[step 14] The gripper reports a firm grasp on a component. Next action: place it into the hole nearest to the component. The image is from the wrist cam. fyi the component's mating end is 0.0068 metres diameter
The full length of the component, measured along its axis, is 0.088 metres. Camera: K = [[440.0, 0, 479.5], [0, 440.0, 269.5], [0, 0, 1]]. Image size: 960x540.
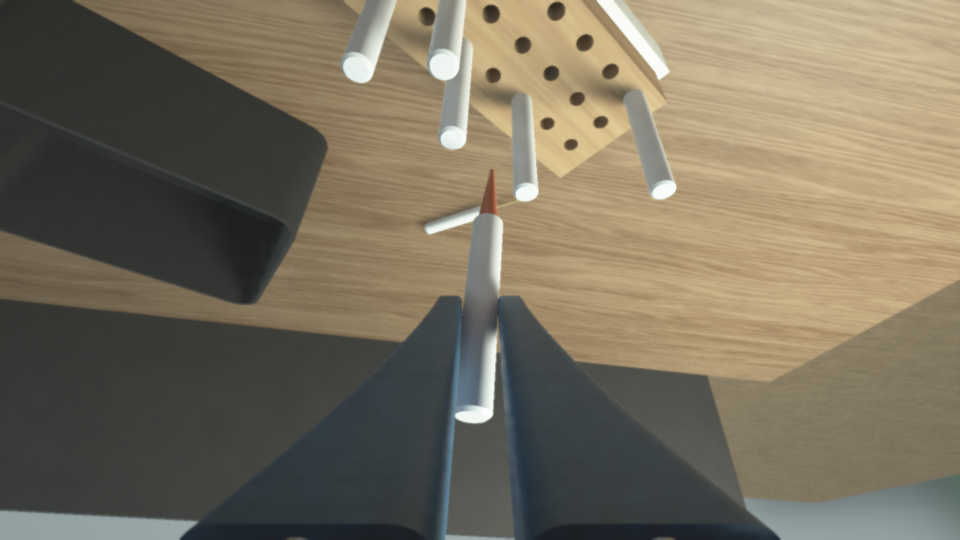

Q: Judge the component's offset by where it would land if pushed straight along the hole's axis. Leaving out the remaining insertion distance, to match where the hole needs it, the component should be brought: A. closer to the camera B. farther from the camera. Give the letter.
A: B

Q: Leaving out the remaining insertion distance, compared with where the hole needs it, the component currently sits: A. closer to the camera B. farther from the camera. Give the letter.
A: A

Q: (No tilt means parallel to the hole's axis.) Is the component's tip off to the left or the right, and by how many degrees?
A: The right, 2°

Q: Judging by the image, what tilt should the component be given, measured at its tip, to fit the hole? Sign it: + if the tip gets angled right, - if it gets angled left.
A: -2°

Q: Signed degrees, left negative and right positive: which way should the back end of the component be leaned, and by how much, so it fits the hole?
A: +2°
